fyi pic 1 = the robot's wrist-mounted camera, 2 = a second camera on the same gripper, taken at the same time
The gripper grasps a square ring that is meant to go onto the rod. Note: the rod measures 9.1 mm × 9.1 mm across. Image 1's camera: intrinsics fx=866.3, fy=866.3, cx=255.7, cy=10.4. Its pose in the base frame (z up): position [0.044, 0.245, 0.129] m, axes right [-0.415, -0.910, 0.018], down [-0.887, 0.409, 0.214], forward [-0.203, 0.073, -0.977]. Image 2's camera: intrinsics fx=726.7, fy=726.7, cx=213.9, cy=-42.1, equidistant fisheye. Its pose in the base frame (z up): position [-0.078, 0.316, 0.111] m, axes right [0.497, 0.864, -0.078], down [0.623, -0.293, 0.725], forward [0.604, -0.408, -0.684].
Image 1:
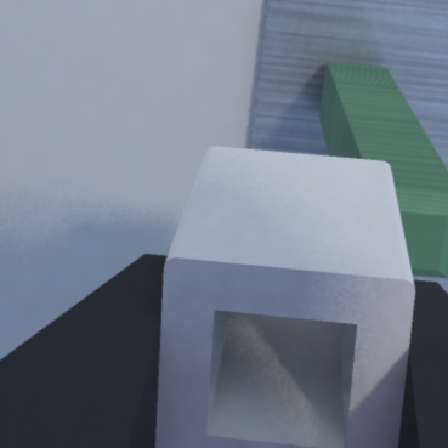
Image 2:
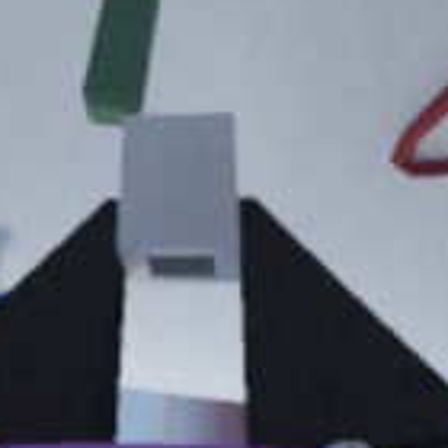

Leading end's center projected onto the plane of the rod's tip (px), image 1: (290, 225)
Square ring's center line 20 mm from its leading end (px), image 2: (181, 255)
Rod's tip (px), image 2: (110, 117)
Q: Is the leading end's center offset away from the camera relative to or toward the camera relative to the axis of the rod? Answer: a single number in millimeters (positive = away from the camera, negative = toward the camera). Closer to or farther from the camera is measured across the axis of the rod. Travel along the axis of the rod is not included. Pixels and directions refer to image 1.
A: -4.9
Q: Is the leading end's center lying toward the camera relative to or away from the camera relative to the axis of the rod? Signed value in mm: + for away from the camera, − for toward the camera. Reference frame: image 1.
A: -4.9
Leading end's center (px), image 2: (182, 139)
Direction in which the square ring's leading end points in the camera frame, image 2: [-0.02, -0.73, 0.68]
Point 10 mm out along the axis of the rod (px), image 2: (100, 171)
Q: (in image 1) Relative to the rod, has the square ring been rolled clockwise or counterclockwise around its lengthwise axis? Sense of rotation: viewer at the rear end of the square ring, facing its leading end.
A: Counterclockwise
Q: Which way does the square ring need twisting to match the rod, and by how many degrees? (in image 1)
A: Clockwise, 3°
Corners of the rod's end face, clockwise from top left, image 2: (90, 106), (125, 110), (128, 128), (94, 124)
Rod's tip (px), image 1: (413, 240)
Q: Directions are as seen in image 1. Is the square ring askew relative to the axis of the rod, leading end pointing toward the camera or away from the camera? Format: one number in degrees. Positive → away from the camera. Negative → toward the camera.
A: +2
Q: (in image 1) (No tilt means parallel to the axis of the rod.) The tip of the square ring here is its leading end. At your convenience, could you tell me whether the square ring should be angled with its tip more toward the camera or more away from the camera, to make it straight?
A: Toward
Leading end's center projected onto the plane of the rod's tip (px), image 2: (183, 125)
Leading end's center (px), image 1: (291, 237)
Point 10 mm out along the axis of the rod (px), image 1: (436, 295)
